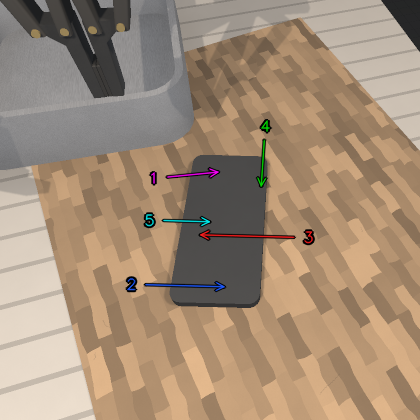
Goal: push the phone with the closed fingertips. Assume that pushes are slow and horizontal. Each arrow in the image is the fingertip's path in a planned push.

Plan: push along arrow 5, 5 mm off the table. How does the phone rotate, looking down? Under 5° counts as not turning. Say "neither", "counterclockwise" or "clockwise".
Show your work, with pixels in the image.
The push goes from [163, 220] to [209, 221].
In the image, it goes mostly right.
The center of mass is at [223, 223].
The push's line passes through the center of mass.
Pushing right, through the center of mass, slides it with almost no turn.
Answer: neither
